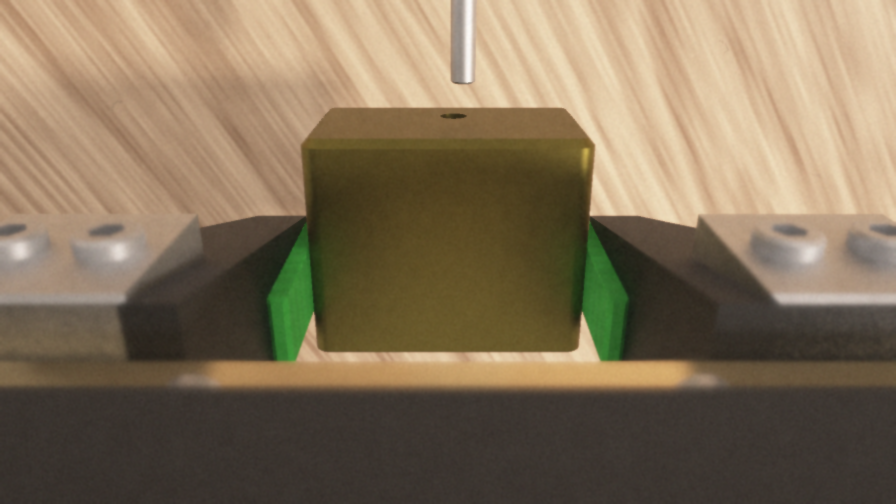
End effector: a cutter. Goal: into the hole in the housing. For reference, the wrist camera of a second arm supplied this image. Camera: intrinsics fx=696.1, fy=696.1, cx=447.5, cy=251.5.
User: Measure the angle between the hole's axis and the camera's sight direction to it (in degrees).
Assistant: 79
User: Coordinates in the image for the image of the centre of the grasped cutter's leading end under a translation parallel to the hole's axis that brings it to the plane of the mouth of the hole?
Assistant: [462, 115]
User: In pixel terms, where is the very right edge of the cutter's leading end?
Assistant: [475, 82]
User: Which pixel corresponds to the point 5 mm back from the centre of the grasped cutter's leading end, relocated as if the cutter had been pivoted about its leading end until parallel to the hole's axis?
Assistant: [463, 42]
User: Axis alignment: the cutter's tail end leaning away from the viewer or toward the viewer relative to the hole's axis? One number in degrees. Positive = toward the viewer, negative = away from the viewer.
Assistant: 1
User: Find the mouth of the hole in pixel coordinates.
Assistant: [453, 116]
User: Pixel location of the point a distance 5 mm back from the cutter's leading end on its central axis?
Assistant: [463, 42]
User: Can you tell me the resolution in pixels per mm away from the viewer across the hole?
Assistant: 1.5
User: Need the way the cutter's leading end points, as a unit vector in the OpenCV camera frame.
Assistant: [0.00, 0.92, 0.40]
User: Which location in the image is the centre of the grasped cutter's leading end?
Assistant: [462, 82]
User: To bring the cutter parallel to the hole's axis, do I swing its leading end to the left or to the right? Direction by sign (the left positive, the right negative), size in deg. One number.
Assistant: 0
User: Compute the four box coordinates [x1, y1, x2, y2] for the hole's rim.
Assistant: [440, 113, 466, 118]
